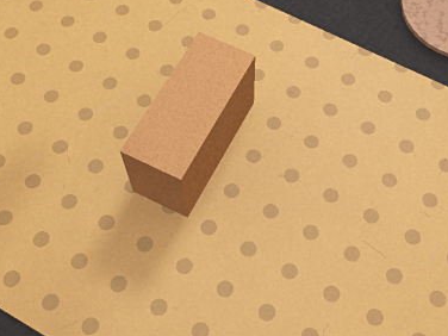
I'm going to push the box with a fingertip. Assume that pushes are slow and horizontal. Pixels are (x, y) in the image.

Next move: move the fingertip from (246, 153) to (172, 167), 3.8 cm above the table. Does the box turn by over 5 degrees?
Yes
